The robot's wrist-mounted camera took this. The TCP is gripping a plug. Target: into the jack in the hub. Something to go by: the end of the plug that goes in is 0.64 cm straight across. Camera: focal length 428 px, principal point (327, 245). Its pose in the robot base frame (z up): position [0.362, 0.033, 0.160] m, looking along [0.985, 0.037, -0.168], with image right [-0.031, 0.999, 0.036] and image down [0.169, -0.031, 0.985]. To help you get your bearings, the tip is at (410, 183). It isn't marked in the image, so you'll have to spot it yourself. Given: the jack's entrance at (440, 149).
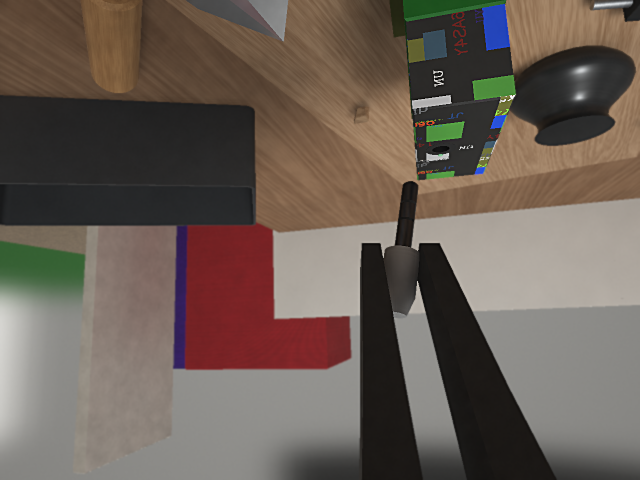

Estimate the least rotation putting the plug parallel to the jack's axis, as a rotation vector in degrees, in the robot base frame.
[-13, 12, 0]
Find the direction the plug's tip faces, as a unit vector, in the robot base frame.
[0.21, 0.22, -0.95]
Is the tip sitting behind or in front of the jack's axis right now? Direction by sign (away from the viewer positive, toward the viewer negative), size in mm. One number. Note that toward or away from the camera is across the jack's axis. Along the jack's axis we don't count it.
-6
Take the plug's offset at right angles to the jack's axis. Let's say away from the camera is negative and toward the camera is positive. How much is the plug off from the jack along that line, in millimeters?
+6 mm
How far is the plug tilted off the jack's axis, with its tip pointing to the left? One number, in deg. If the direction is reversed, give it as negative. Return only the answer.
-9
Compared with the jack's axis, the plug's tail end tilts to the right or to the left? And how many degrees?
left, 9 degrees
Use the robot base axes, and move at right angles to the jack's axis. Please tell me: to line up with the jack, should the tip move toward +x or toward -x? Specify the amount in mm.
+x, 2 mm
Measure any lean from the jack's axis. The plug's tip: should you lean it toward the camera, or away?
toward
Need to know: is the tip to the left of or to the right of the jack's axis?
left
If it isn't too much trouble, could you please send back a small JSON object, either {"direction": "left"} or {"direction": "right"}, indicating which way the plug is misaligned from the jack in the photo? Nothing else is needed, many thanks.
{"direction": "left"}
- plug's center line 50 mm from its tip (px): (395, 304)
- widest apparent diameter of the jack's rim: 18 px
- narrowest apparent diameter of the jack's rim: 6 px
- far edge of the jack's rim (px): (440, 152)
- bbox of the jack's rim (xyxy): [432, 145, 449, 152]
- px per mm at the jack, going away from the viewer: 0.9
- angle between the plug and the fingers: 33 degrees
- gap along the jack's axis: 15 mm
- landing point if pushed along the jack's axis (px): (408, 148)
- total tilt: 18 degrees
